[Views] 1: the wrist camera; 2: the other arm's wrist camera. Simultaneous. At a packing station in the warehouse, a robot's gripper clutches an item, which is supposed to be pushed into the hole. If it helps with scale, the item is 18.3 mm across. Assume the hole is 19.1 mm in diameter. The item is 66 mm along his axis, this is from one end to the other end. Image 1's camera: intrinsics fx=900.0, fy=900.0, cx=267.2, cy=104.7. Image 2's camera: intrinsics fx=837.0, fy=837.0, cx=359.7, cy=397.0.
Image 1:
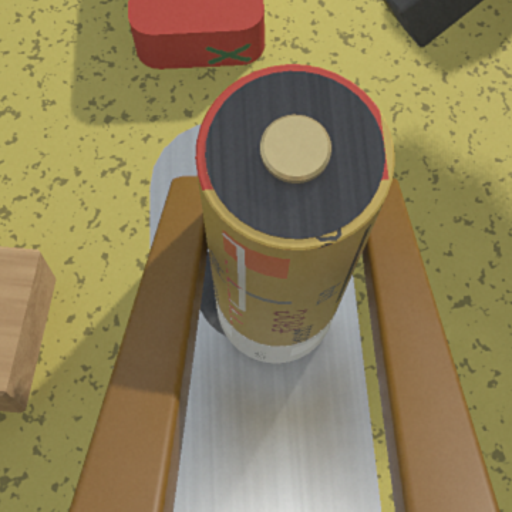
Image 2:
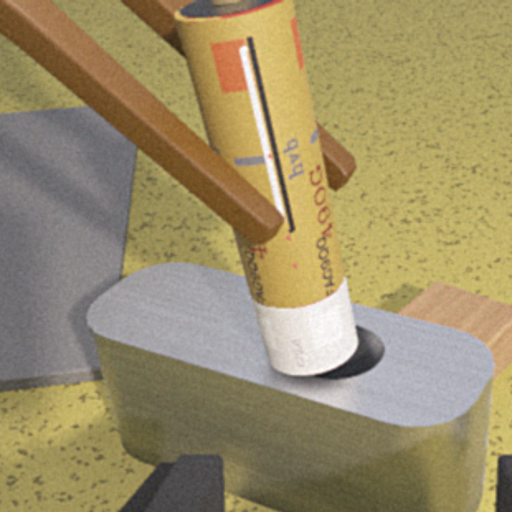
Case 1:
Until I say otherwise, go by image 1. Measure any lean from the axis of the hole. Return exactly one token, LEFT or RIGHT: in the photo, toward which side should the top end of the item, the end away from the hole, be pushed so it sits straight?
LEFT

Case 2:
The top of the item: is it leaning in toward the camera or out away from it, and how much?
In toward the camera, 7 degrees

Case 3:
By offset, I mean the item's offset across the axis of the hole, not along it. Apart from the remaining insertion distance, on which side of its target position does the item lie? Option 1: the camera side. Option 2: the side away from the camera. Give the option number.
1

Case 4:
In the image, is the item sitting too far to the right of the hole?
Yes

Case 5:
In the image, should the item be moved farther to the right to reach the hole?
No

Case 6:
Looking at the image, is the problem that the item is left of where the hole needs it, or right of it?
It's right of it.
